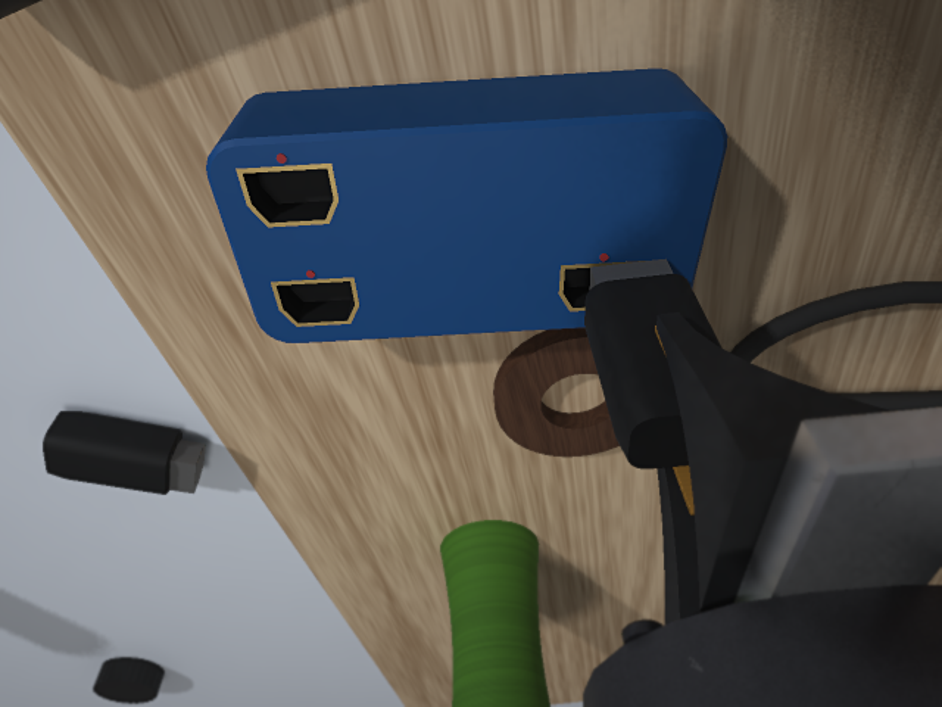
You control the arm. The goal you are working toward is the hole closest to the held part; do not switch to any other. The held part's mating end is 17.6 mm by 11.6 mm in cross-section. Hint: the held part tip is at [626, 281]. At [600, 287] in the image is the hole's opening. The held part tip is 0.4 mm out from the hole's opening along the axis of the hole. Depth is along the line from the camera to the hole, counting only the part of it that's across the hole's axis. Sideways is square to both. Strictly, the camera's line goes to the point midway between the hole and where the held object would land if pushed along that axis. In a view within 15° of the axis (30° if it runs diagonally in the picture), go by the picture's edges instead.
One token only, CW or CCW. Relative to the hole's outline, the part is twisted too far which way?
CCW
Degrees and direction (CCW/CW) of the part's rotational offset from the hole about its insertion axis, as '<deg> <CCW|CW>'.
3.8 CCW
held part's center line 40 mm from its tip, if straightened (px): [675, 401]
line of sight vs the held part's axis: 40.5°
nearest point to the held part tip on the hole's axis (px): [600, 288]
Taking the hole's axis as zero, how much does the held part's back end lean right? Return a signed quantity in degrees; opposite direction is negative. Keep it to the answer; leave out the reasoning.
-0.7
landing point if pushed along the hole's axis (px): [625, 281]
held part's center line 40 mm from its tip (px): [674, 406]
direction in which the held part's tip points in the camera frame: [-0.03, -0.68, 0.73]
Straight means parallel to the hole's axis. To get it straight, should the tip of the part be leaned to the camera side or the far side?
Lean it 2.1° to the far side.
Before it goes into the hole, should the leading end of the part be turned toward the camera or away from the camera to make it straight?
away
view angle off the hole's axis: 38.0°
